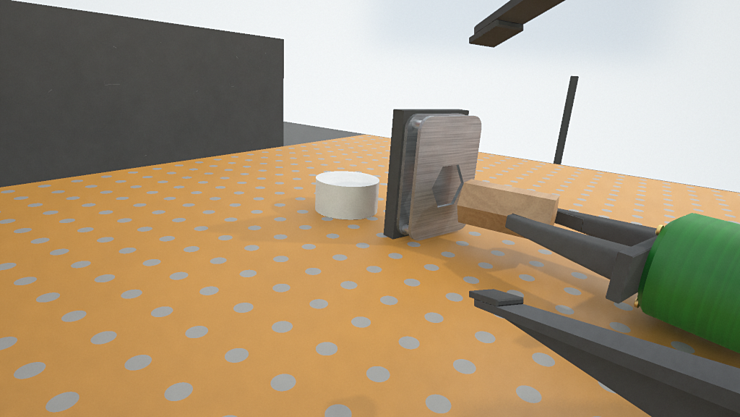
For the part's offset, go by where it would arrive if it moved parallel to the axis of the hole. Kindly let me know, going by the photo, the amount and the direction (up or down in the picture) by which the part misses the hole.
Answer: Down, 5.5 mm

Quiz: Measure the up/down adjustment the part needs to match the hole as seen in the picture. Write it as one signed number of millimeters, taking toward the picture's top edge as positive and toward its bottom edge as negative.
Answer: +5.5 mm

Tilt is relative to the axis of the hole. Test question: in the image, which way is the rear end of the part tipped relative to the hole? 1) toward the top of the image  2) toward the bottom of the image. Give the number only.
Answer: 1

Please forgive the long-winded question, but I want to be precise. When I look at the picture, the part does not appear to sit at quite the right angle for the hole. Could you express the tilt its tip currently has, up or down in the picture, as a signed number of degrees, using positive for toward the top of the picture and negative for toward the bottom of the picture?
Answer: -6°

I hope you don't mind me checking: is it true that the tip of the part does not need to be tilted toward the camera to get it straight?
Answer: Yes

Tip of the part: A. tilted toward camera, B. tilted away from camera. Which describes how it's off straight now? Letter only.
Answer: A

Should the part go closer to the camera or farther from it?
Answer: Closer

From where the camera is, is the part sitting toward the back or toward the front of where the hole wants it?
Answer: back
